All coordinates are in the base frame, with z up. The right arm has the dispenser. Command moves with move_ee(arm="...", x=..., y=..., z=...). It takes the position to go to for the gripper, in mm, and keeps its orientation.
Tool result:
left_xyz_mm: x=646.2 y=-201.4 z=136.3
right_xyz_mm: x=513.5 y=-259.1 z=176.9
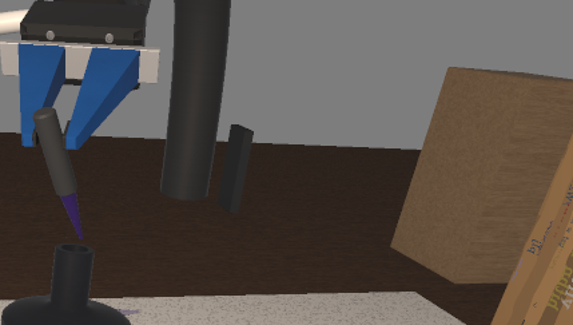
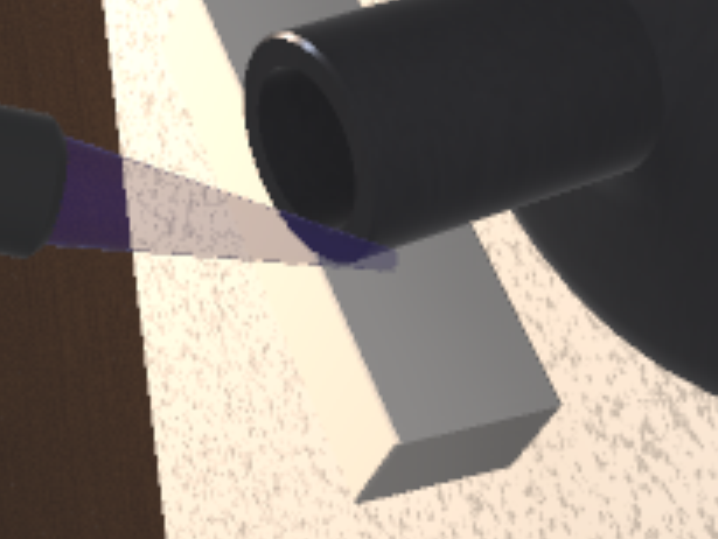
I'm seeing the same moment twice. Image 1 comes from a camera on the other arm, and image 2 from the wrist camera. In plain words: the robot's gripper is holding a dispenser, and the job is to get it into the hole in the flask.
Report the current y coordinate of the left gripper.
-201.4 mm
